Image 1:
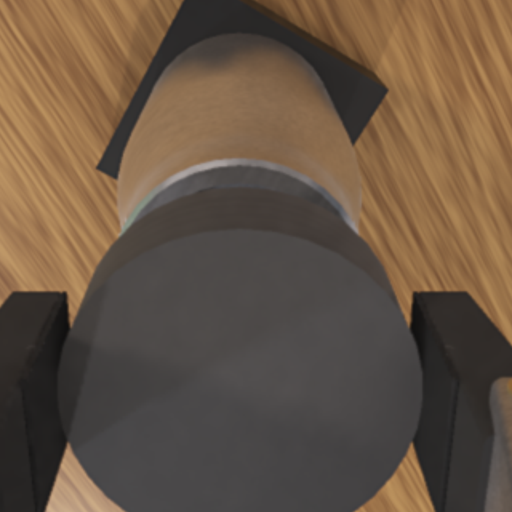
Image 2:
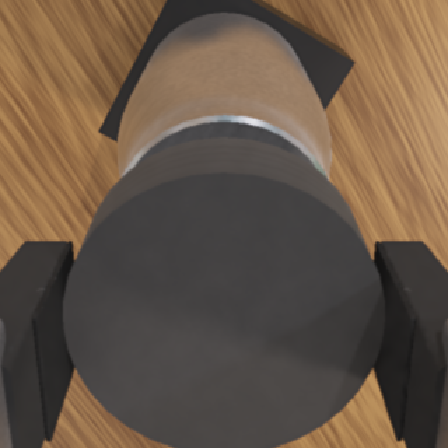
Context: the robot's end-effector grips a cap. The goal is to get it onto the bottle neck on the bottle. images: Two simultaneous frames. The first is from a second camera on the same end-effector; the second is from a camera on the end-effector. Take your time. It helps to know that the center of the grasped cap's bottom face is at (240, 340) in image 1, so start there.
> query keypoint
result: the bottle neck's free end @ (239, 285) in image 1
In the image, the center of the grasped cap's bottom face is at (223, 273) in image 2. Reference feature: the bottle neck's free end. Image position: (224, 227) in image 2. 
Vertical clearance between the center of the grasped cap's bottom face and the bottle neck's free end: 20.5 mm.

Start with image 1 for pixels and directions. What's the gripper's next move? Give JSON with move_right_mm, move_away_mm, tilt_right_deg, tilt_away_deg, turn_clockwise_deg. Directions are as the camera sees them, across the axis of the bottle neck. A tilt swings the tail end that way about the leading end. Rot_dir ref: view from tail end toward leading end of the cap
{"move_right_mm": -0.1, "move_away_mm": 0.0, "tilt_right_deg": 0, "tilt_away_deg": 0, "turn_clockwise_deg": 0}

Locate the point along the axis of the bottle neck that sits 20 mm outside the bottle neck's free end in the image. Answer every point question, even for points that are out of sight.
(239, 338)

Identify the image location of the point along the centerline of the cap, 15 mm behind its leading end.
(239, 391)

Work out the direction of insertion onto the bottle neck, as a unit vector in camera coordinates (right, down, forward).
[0.00, -0.40, 0.92]

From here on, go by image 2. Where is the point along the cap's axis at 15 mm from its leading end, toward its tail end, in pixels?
(224, 316)

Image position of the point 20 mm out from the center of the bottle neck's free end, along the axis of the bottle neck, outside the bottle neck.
(224, 272)

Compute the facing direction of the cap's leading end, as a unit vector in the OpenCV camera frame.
[0.00, -0.39, 0.92]

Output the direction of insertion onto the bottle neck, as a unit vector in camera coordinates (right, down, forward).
[0.00, -0.39, 0.92]

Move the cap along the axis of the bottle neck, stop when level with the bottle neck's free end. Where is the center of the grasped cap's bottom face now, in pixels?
(223, 227)

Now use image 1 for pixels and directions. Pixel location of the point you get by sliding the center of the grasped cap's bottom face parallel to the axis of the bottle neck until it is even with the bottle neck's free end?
(240, 285)
